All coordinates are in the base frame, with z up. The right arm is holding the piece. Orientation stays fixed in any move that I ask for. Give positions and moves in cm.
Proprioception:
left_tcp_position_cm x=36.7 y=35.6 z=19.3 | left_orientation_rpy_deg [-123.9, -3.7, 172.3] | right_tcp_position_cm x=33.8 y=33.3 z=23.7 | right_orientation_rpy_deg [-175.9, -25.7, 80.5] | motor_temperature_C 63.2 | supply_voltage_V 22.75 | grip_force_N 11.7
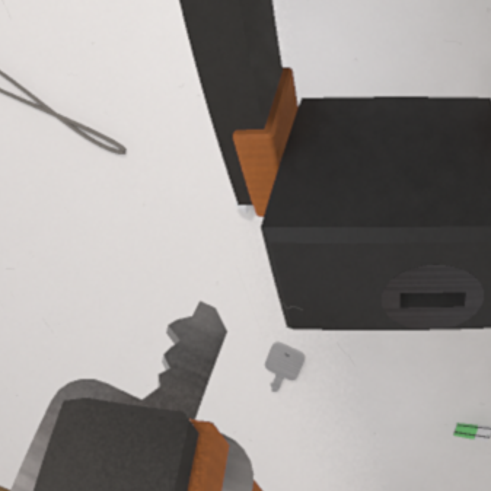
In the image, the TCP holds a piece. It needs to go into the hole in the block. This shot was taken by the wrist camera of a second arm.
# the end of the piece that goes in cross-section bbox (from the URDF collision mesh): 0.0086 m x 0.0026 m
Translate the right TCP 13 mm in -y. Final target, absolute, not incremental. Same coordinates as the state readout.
x=33.8 y=32.0 z=23.7
